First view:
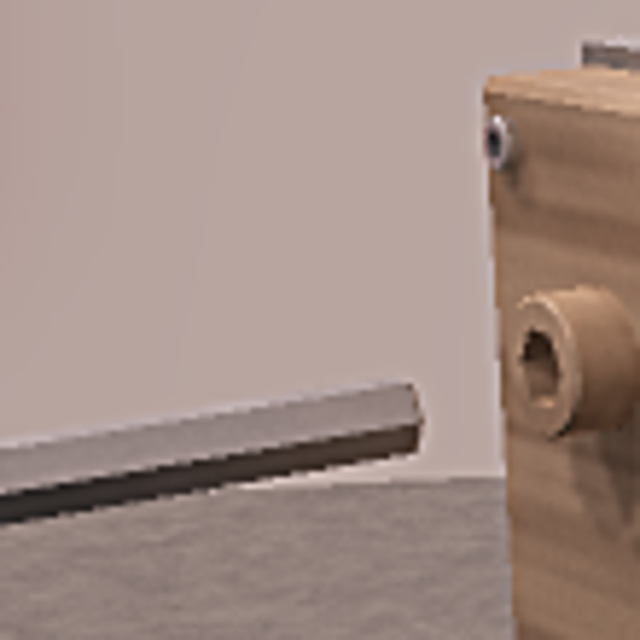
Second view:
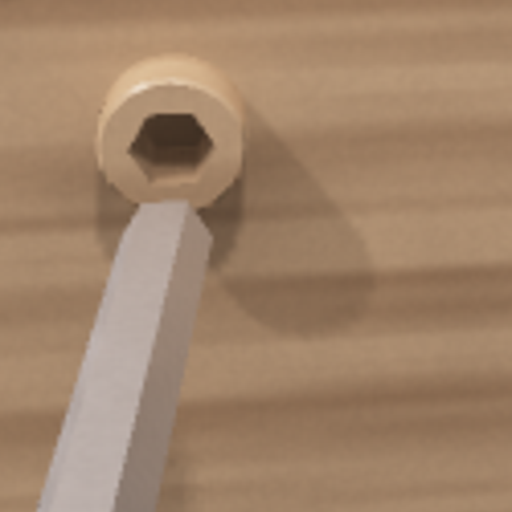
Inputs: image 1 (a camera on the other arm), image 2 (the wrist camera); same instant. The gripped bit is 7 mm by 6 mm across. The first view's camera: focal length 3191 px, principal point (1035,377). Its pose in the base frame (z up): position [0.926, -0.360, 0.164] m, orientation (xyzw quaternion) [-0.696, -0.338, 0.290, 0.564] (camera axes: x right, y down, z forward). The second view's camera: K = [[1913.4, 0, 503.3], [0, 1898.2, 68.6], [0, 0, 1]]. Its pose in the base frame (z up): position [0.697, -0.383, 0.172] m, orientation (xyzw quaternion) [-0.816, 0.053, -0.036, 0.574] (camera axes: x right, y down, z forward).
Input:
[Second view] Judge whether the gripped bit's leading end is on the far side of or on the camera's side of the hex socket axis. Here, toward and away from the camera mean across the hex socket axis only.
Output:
Far side
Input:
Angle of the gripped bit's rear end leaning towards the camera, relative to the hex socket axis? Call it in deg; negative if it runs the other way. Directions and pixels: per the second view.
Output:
-2
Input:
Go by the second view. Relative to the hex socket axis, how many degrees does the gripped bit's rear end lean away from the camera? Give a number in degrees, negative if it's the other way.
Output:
2
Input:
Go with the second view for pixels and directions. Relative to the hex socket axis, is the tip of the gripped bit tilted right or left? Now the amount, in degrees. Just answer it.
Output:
4 deg right
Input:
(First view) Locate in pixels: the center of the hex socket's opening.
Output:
(540,367)
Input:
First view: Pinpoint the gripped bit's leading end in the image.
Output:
(409,413)
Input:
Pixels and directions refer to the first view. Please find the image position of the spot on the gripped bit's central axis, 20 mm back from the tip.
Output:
(172,453)
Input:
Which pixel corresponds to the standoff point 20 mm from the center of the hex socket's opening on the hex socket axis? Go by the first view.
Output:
(322,400)
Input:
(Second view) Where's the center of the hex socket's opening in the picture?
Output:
(172,149)
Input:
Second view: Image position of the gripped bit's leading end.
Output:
(167,234)
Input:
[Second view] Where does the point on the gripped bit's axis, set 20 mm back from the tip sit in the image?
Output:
(133,366)
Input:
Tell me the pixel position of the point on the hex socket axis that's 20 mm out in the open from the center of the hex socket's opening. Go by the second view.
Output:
(163,251)
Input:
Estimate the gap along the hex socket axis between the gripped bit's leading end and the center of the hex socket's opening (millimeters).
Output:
12.3
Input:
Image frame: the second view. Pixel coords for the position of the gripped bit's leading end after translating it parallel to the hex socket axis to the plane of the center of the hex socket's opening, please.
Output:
(173,173)
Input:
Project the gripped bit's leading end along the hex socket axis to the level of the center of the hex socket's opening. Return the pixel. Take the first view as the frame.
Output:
(541,392)
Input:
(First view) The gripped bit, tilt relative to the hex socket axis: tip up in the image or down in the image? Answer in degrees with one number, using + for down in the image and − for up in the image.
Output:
-1
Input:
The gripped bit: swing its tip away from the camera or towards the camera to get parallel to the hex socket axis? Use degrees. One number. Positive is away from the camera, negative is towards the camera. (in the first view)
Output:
5
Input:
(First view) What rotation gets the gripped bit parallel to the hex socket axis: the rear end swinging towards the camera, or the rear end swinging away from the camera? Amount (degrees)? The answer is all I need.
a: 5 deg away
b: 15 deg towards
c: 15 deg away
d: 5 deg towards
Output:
d
